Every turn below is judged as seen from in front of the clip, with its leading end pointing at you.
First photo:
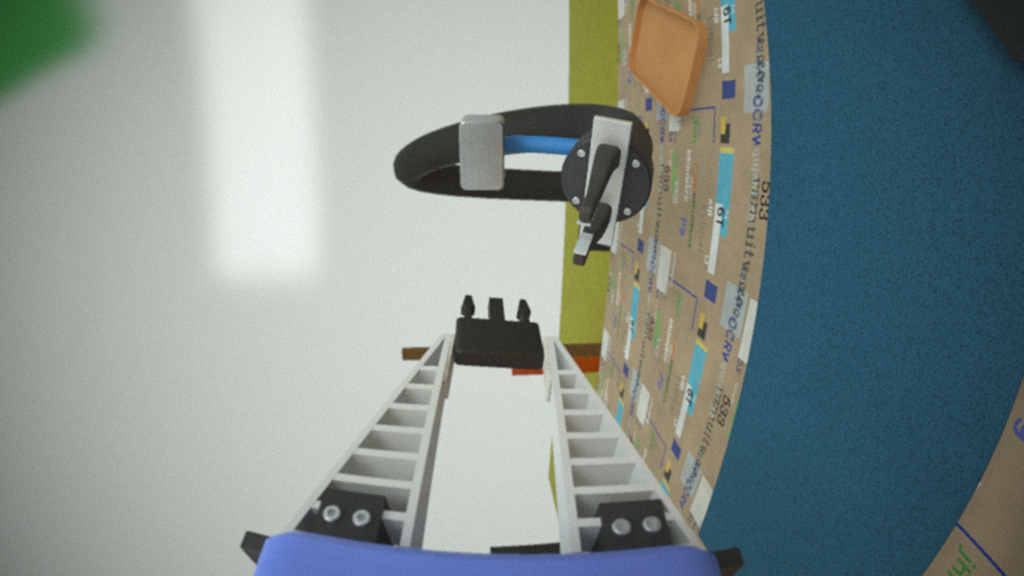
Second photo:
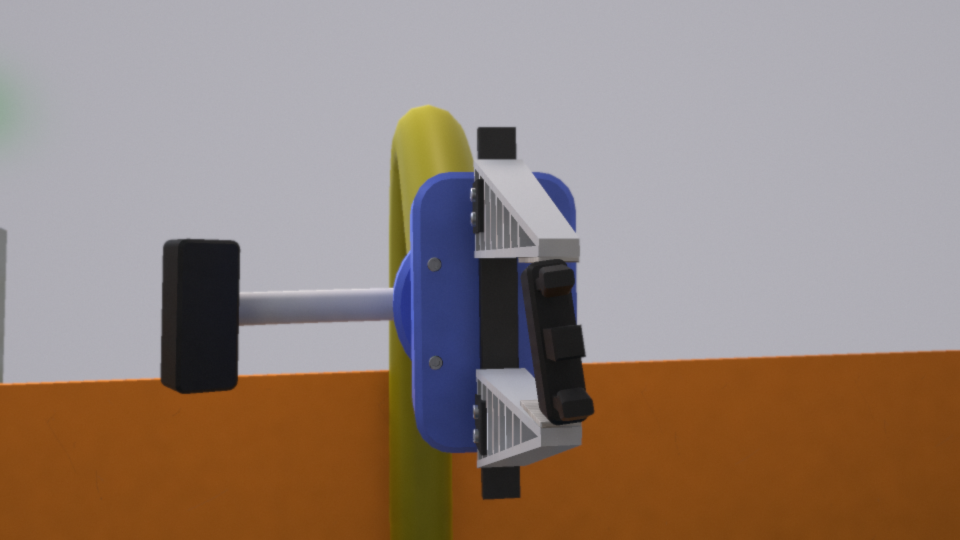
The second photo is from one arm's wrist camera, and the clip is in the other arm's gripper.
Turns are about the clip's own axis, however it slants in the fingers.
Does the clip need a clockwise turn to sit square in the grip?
yes
